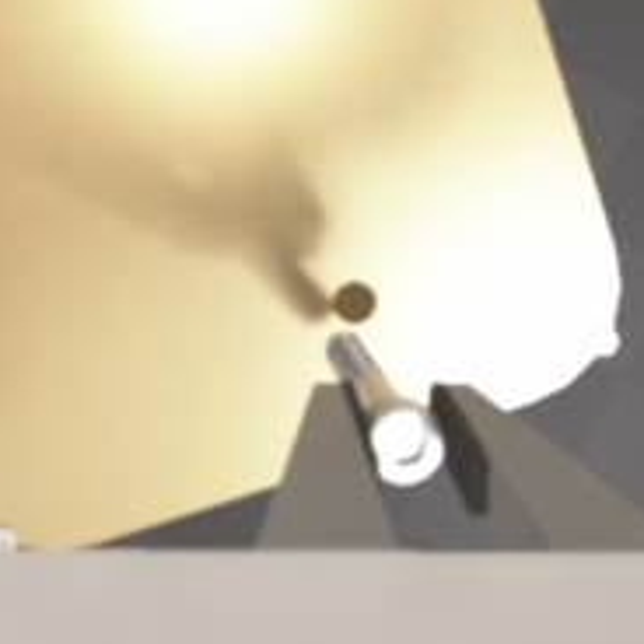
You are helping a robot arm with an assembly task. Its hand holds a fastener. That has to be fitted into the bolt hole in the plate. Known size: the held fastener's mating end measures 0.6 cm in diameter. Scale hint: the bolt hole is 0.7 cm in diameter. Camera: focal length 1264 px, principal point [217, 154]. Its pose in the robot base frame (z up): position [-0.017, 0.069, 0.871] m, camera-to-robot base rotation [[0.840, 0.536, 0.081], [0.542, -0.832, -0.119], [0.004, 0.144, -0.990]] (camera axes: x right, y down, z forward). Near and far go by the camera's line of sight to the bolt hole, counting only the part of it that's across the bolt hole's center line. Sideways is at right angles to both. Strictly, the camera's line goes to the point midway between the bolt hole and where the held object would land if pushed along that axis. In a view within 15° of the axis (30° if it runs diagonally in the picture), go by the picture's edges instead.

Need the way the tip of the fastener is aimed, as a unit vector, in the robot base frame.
[-0.07, -0.05, -1.00]
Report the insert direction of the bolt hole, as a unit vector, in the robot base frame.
[0.00, 0.00, -1.00]
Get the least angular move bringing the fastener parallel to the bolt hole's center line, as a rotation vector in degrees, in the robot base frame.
[3, -4, 0]
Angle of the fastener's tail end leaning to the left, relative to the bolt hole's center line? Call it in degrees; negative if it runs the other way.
-4.6
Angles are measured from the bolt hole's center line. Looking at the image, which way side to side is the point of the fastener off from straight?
Left
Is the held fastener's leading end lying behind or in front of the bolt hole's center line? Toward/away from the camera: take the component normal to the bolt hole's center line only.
Behind
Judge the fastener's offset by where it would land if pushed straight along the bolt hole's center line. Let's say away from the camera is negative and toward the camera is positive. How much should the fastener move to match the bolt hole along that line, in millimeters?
+3 mm
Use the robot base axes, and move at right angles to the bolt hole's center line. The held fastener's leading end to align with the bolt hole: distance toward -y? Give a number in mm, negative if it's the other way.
-5
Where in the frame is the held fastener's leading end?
[343, 349]
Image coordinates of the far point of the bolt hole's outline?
[363, 324]
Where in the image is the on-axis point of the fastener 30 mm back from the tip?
[391, 423]
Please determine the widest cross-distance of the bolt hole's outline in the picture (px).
47 px
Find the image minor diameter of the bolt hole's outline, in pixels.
45 px
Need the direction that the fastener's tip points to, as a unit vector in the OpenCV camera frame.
[-0.09, -0.14, 0.99]
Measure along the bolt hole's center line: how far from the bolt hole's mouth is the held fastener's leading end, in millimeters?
9 mm
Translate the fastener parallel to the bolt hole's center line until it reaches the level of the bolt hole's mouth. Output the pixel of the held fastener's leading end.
[337, 330]
